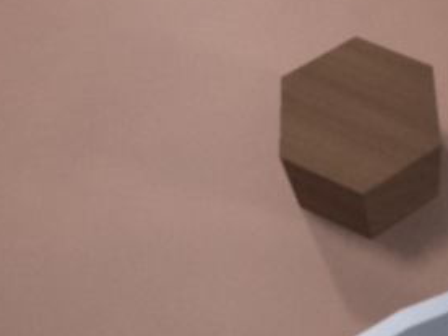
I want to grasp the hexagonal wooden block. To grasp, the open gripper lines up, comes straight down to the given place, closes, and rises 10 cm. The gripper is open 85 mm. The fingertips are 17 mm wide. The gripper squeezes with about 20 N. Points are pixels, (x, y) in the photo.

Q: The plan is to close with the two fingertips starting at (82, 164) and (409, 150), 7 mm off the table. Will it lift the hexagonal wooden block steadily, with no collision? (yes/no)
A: no
